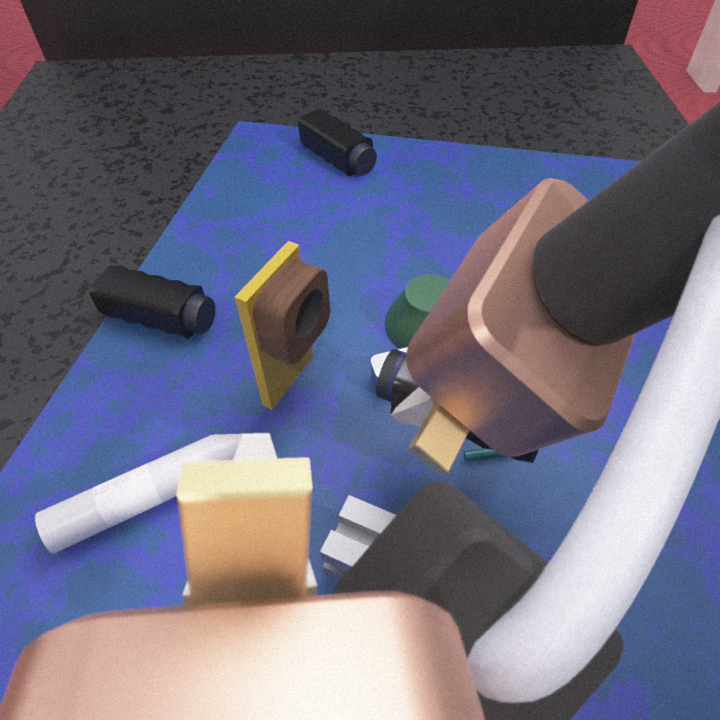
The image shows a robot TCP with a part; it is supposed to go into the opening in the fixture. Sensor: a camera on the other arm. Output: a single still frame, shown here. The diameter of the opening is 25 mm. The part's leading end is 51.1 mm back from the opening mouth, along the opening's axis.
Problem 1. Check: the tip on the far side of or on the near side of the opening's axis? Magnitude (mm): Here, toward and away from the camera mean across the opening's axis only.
near side, 6 mm
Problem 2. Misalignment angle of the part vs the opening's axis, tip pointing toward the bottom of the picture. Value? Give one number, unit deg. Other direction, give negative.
3
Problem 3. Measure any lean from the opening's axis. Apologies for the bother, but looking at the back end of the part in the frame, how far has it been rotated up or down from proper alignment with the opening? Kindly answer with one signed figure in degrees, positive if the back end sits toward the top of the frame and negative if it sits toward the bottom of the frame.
+3°
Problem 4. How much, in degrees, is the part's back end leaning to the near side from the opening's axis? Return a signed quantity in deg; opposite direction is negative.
-3
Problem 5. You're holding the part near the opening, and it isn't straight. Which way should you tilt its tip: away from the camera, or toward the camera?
away
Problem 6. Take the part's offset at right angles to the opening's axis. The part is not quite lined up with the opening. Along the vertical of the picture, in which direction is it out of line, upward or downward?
Downward
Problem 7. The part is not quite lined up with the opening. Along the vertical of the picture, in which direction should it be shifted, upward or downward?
Upward
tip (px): [385, 372]
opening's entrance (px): [309, 313]
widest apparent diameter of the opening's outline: 48 px
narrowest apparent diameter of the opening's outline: 20 px
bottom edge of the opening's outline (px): [300, 336]
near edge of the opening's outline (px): [300, 309]
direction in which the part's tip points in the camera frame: [-0.91, -0.31, 0.27]
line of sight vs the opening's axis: 65°
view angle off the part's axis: 77°
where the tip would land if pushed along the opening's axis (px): [295, 335]
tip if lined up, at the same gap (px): [398, 349]
